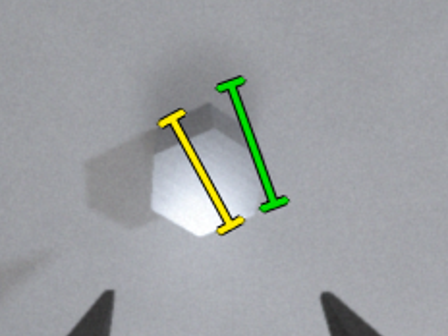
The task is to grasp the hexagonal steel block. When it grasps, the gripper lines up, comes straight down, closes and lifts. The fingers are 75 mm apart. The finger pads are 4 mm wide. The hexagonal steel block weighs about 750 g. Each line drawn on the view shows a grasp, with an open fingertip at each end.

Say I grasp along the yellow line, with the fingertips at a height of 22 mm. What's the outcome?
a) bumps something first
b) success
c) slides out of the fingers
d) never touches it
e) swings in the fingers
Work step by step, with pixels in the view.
Open fingertips: (171, 118) and (230, 225)
Way in: clear.
The fingers overlap it by 14 mm from their tips.
Width at the pads: 55 mm
Once gripped, the pads press on it head-on.
Weight: about 750 g
Center of mass: (204, 170), 1 mm horizontally from the middle of where it's gripped
The pads can hold that.
Answer: b
